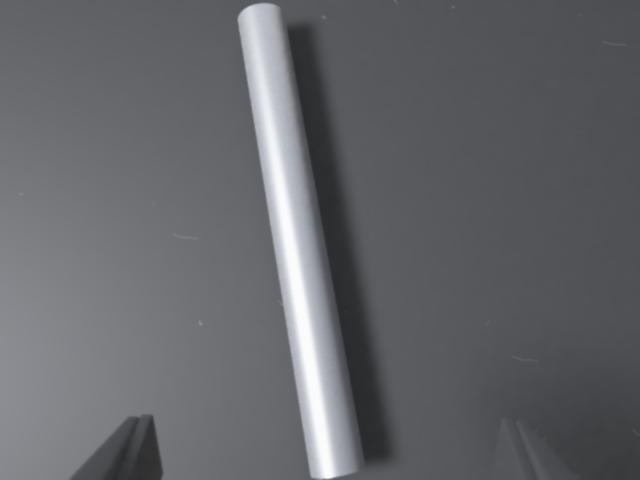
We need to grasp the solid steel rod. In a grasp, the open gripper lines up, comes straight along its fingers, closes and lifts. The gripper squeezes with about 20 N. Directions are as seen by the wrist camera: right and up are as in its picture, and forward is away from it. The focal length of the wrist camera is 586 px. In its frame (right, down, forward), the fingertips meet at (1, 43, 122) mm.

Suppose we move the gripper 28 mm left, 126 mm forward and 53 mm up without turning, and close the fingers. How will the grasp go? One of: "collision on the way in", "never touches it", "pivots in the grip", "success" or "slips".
success

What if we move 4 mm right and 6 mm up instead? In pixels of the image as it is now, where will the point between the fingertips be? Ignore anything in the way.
(347, 416)

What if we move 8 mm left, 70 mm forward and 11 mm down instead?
(299, 404)

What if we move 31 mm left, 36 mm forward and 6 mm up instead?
(211, 375)

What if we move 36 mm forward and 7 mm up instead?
(325, 372)

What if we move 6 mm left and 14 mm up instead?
(297, 380)

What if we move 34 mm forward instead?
(325, 400)
